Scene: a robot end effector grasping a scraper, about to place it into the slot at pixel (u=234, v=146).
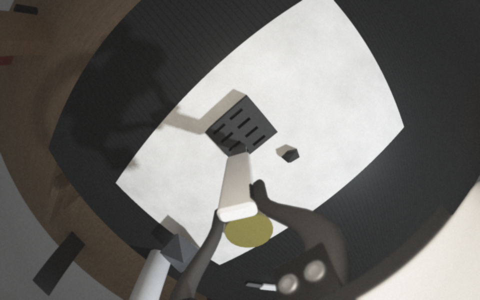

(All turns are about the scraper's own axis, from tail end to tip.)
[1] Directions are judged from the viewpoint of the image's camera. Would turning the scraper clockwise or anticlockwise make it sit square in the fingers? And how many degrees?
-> Anticlockwise, 23.8°
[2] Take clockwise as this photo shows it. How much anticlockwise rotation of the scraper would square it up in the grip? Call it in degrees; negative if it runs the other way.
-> +23.8
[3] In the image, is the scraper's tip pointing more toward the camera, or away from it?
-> Away
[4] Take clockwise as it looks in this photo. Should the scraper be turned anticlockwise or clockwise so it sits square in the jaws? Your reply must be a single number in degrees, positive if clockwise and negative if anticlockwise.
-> -23.8
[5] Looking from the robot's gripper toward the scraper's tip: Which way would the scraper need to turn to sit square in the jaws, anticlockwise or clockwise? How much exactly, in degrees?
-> Anticlockwise, 23.8°
